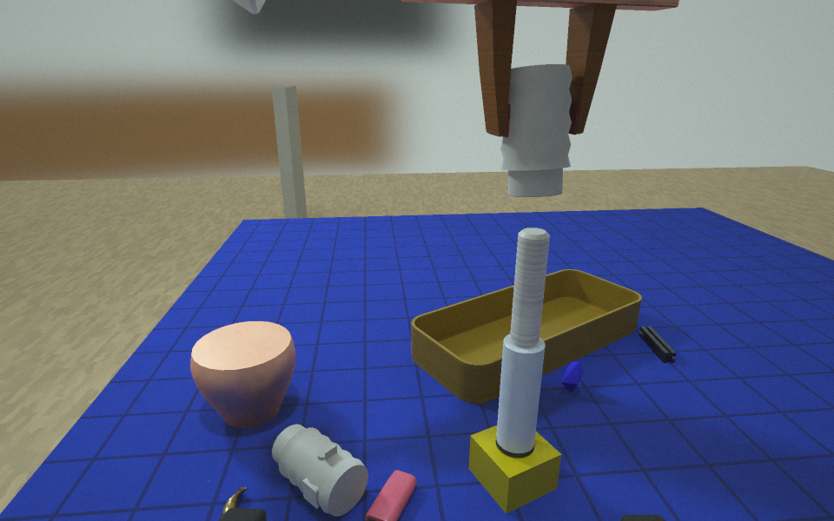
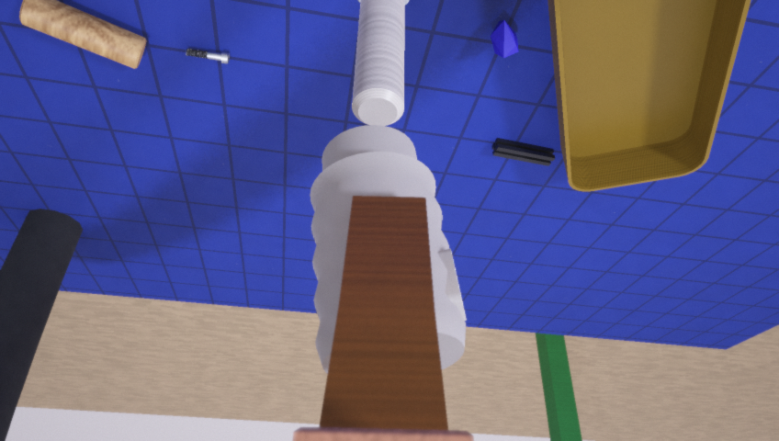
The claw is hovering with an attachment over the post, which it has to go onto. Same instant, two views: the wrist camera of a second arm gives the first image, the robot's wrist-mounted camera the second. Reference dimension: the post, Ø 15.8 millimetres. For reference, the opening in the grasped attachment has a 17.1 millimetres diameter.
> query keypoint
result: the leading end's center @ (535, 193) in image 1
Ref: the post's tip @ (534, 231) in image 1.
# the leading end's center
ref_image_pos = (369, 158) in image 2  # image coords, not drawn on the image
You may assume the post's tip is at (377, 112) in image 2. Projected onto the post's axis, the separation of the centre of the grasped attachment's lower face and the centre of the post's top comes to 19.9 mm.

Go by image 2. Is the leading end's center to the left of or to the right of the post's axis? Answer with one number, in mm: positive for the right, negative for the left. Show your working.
Leading end at (369, 158), post at (377, 112)
Gap along the axis ≈ 19.9 mm
Pushed straight on, it lands at (371, 106)
Its miss has a component of 6.3 px to the left
Scale that way ≈ 3.35 px/mm
Offset = 6.3 / 3.35 = 1.9 mm
Final answer: -1.9
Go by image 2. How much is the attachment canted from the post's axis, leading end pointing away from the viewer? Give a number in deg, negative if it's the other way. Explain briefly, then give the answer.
If it were straight, the attachment would be seen about 50° from end-on
It's seen about 48° from end-on
Its tail end leans 50 - 48 = 2° toward the viewer, so its leading end points away from the viewer
Final answer: 2
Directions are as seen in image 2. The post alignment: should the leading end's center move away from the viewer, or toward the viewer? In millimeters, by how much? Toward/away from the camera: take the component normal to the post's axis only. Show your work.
Image 2: leading end at (369, 158), post at (377, 112)
Image 1: leading end at (535, 193), post at (534, 231)
Let g be the gap along the axis, d the offset away from image 2's camera, and s the offset to the right in image 2
s ≈ -1.9 mm
In image 2 it looks 12.4 mm out along the axis: 0.71 g + 0.71 d + 0.01 s = 12.4
In image 1 it looks -1.2 mm across the axis (right is positive): 0.89 d - 0.45 s = -1.2
Solving: g = 19.8 mm, d = -2.3 mm
Final answer: 2.3 mm away
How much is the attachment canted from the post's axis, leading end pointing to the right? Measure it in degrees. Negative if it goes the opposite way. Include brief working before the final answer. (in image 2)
Leading end at (369, 158)
10 mm back along its center line: (372, 186)
If it were straight, that would be at (367, 187)
The difference has a component of 5.0 px to the right
At about 3.78 px/mm, that's 5.0 / 3.78 = 1.3 mm
Its tail end leans asin(1.3 / 10) = 7° that way, so its leading end points to the left
Final answer: -7
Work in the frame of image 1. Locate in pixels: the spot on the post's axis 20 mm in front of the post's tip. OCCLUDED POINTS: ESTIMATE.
(537, 192)
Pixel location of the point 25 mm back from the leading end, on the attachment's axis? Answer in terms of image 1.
(535, 141)
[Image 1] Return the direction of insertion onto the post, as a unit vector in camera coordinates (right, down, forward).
[0.00, 0.93, 0.36]
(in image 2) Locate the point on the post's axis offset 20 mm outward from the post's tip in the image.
(375, 164)
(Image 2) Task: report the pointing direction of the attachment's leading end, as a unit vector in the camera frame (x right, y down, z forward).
[-0.11, -0.81, 0.57]
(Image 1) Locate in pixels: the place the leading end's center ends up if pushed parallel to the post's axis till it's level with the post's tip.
(531, 232)
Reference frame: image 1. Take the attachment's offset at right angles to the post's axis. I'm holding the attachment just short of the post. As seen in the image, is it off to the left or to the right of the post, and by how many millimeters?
To the left, 1.2 mm
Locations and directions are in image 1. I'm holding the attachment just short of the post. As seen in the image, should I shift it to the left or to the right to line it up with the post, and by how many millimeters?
To the right, 1.2 mm
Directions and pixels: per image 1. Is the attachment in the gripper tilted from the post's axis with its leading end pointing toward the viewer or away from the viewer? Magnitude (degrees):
6° toward
